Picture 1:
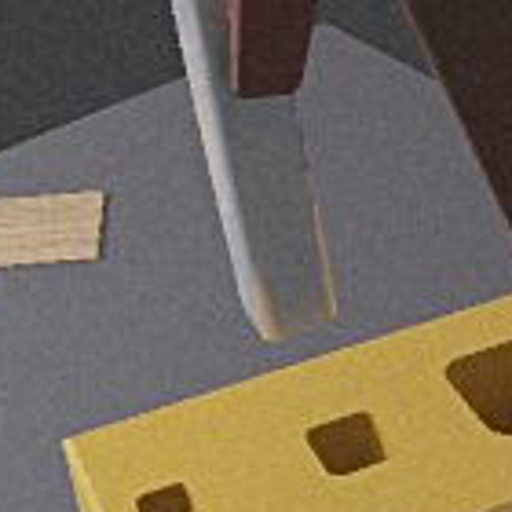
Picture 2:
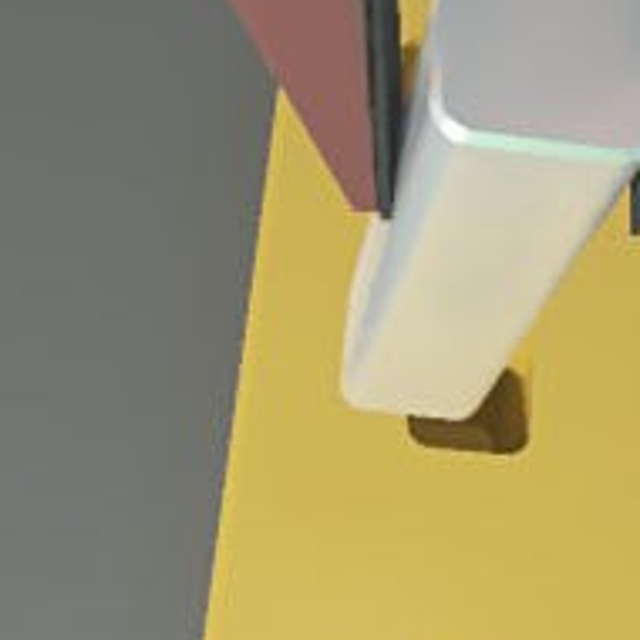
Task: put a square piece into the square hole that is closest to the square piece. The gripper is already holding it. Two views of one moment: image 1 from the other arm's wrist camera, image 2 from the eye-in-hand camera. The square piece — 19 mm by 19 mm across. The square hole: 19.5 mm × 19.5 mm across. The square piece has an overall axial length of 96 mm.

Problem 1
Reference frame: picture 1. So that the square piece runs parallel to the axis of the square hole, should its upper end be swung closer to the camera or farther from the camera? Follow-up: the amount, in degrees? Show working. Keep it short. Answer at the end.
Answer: Bottom at [290, 309]
50 mm back along its center line: [252, 135]
If it were straight, that would be at [278, 125]
The difference has a component of 7.0 px closer to the camera
At about 2.35 px/mm, that's 7.0 / 2.35 = 3.0 mm
Its upper end leans asin(3.0 / 50) = 3° that way, so its bottom points farther from the camera
Answer: 3 degrees farther

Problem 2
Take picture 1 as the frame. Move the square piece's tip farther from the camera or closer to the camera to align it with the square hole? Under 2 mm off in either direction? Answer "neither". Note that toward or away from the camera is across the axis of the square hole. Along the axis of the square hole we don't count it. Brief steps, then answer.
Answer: Picture 1: bottom at [290, 309], square hole at [351, 443]
Picture 2: bottom at [414, 346], square hole at [471, 392]
Let g be the gap along the axis, d the offset away from picture 1's camera, and s the offset to the right in picture 1
s ≈ -12.5 mm
In picture 1 it looks 32.1 mm out along the axis: 0.73 g + 0.69 d + 0.02 s = 32.1
In picture 2 it looks -9.3 mm across the axis (right is positive): -1.0 d + 0.08 s = -9.3
Solving: g = 36.5 mm, d = 8.3 mm
Answer: Closer

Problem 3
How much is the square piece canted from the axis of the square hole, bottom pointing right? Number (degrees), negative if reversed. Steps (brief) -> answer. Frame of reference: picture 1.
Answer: Bottom at [290, 309]
50 mm back along its center line: [252, 135]
If it were straight, that would be at [278, 125]
The difference has a component of 25.6 px left
At about 4.63 px/mm, that's 25.6 / 4.63 = 5.5 mm
Its upper end leans asin(5.5 / 50) = 6° that way, so its bottom points right
Answer: 6

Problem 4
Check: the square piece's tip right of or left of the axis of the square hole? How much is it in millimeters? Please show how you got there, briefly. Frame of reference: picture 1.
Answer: Bottom at [290, 309], square hole at [351, 443]
Gap along the axis ≈ 36.6 mm
Pushed straight in, it lands at [299, 423]
Its miss has a component of 49.6 px left
Scale that way ≈ 3.96 px/mm
Offset = 49.6 / 3.96 = 12.5 mm
Answer: 12.5 mm left
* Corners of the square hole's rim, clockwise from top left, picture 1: [299, 431], [369, 407], [403, 454], [332, 480]
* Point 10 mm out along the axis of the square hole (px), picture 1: [349, 413]
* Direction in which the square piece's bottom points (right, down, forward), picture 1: [0.02, 0.75, 0.66]
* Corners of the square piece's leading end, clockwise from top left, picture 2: [357, 277], [483, 292], [473, 417], [343, 403]
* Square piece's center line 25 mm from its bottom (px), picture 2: [439, 293]
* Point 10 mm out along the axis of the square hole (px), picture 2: [480, 368]
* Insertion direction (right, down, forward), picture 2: [-0.16, 0.49, 0.86]
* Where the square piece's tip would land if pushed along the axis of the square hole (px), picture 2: [388, 436]

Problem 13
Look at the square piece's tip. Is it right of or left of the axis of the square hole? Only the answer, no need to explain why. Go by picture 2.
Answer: Left
